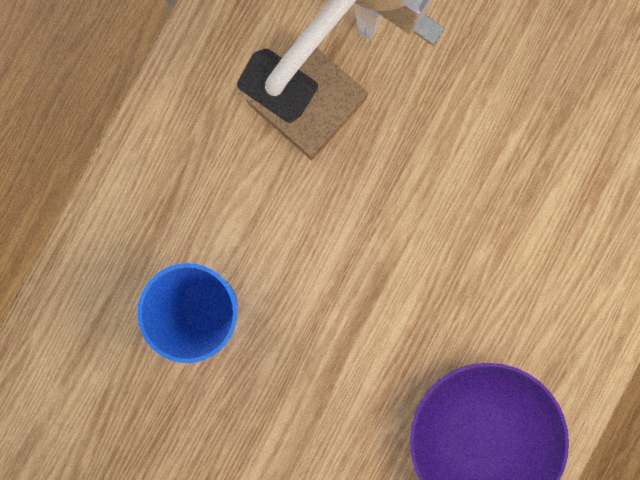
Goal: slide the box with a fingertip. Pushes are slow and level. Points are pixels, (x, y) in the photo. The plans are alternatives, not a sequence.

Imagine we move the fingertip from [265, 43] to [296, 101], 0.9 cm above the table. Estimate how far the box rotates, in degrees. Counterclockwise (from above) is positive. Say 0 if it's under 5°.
11

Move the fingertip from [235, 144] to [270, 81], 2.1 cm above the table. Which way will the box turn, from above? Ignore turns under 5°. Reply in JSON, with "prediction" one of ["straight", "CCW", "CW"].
{"prediction": "CW"}

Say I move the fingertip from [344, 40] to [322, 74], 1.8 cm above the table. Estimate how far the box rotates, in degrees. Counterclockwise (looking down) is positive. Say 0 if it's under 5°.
0

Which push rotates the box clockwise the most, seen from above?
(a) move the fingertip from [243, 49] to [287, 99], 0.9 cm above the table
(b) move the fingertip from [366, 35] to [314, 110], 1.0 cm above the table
(b)

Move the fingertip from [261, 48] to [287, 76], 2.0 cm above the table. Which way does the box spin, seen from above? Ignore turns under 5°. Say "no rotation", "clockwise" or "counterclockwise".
no rotation
